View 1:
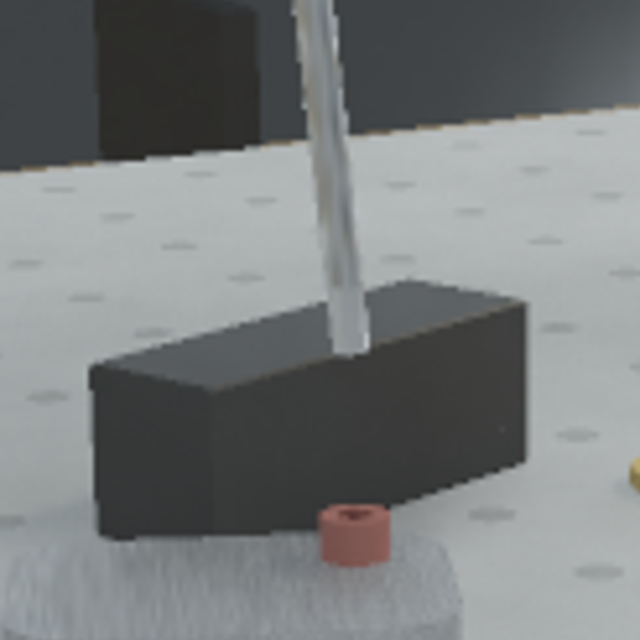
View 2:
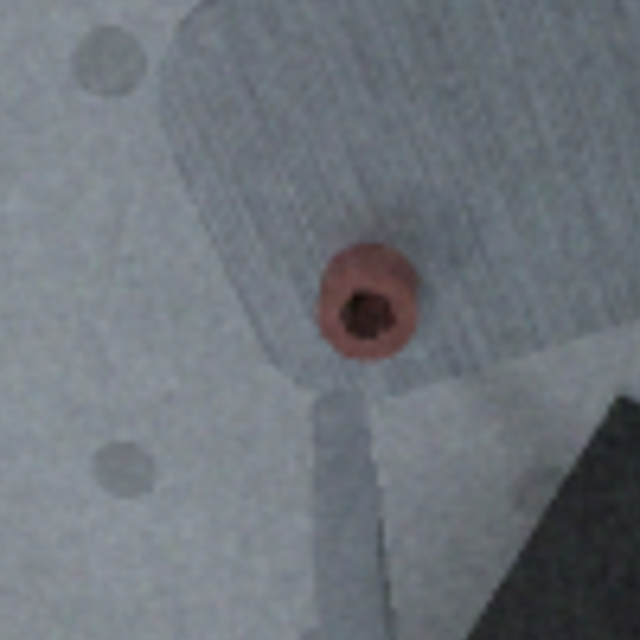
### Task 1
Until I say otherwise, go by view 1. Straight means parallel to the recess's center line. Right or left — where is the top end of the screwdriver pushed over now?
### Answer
It is pushed over to the left.
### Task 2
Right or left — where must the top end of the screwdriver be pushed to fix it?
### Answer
It must be pushed to the right.
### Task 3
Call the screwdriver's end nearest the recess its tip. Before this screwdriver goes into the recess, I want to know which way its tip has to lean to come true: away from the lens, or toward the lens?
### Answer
Away from the lens
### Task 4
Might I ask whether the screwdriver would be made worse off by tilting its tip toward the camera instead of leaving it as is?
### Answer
Yes
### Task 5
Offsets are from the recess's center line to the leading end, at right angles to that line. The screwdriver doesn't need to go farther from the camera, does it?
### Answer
Yes, it does.
